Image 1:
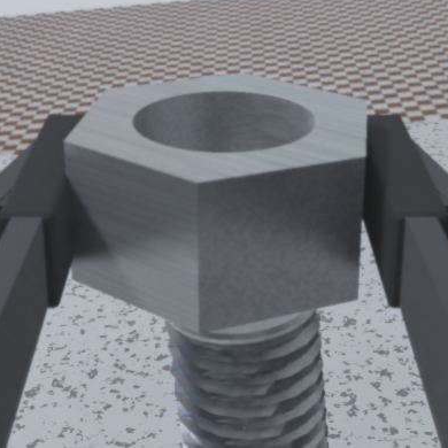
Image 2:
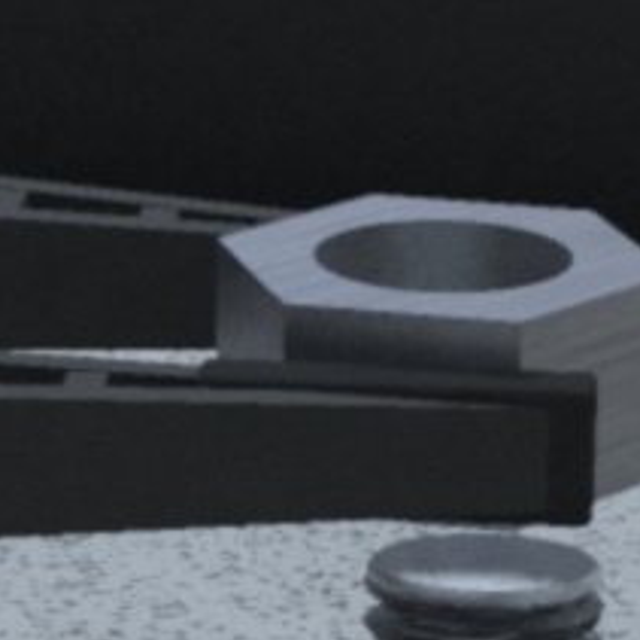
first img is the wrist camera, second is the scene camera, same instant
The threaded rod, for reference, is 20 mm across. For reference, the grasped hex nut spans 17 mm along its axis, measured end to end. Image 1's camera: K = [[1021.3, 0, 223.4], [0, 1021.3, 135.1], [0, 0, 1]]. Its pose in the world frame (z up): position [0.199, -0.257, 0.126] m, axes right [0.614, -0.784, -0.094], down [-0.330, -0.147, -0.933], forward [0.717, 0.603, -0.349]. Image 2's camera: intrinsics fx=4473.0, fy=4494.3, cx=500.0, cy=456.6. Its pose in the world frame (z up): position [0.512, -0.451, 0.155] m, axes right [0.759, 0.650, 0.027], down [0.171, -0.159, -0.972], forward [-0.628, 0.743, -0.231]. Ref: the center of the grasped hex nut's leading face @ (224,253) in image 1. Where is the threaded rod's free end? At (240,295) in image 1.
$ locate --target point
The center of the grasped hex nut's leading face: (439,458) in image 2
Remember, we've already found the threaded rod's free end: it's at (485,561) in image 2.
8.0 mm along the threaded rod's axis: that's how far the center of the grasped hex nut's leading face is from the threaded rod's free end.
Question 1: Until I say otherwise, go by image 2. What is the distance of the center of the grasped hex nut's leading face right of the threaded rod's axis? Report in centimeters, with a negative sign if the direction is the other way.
-0.39
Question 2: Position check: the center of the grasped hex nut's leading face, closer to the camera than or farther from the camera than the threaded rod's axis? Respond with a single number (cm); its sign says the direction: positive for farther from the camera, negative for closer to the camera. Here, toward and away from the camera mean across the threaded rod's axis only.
0.15
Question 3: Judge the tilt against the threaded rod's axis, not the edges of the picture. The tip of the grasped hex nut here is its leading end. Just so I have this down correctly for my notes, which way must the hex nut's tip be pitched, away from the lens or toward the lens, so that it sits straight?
Toward
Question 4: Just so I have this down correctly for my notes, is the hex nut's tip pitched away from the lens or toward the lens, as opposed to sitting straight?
Away
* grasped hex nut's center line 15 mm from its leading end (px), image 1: (224,135)
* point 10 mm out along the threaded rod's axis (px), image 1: (233,223)
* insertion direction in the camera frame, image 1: [0.09, 0.93, 0.35]
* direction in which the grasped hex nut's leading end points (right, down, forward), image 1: [0.00, 0.94, 0.35]
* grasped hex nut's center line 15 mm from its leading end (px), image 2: (443,279)
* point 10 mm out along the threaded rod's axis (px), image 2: (488,440)
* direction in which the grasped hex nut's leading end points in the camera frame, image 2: [-0.02, 0.95, 0.32]
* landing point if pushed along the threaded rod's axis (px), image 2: (436,555)
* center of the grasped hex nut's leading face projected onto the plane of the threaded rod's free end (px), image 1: (230,312)
